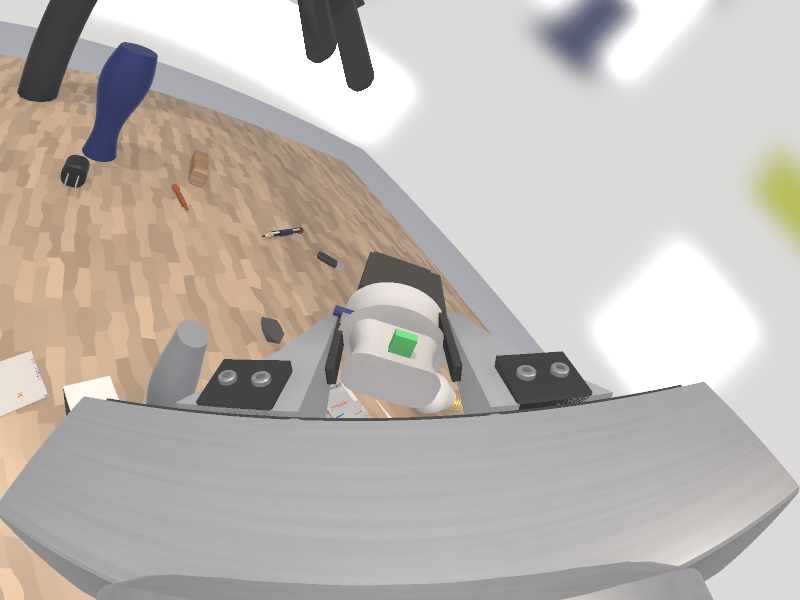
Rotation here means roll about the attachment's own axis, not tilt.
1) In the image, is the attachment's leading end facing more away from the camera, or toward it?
Away
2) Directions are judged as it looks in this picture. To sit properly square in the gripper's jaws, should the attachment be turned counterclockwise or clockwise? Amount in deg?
20.1° counterclockwise
